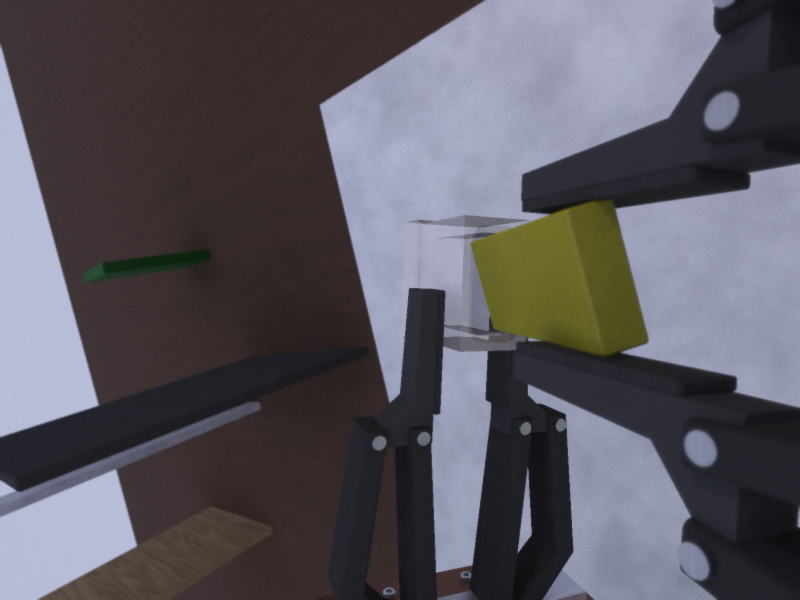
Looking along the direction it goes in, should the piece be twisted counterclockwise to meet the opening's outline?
No.

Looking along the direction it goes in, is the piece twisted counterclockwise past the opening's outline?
Yes.

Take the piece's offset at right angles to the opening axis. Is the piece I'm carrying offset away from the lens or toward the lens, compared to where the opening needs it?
It's offset toward the lens.

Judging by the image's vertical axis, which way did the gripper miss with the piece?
Up

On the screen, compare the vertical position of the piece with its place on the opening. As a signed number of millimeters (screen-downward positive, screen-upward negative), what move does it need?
+0.8 mm

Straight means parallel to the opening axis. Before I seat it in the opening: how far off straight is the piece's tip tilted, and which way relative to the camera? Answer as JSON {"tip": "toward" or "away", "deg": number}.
{"tip": "away", "deg": 14}

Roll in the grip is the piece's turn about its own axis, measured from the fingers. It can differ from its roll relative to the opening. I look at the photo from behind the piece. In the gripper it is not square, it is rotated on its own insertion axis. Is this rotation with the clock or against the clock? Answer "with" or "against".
against

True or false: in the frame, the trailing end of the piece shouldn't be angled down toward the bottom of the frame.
False
